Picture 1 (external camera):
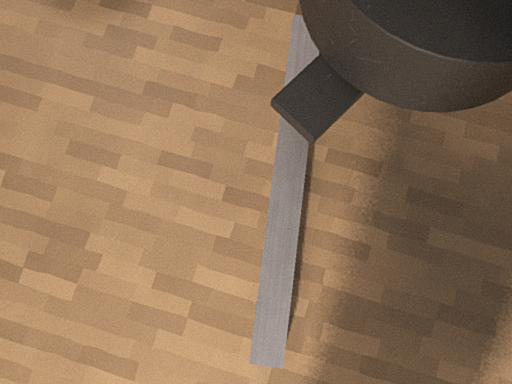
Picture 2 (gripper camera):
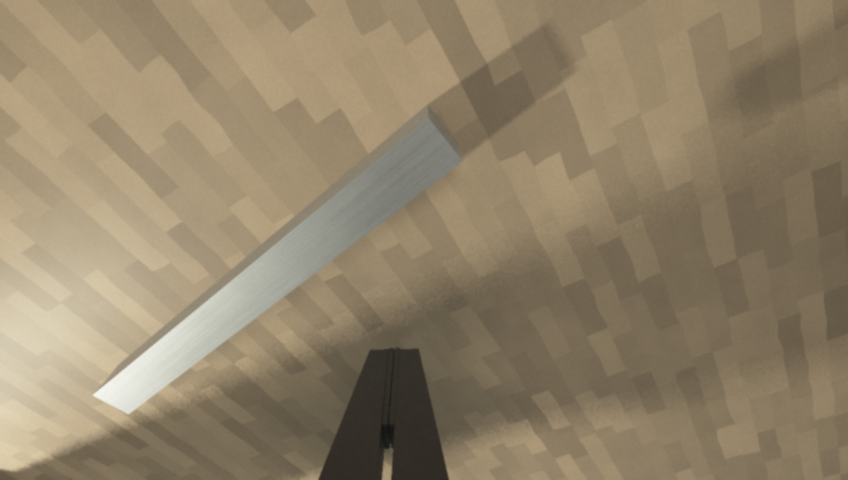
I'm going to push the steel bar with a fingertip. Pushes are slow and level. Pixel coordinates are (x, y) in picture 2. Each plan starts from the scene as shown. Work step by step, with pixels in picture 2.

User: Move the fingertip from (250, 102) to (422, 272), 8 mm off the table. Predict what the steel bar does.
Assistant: Center of mass: (253, 284)
Looking along the push, its line passes 53 mm left of the center of mass.
Pushing on the left turns it clockwise.
Answer: It slides, and turns clockwise by about 25° (seen from above).

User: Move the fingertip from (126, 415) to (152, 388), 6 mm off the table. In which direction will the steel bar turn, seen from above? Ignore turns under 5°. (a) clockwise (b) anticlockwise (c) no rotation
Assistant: Center of mass: (253, 284)
The line of the push goes through the center of mass.
That leaves almost no lever to turn it.
Answer: c
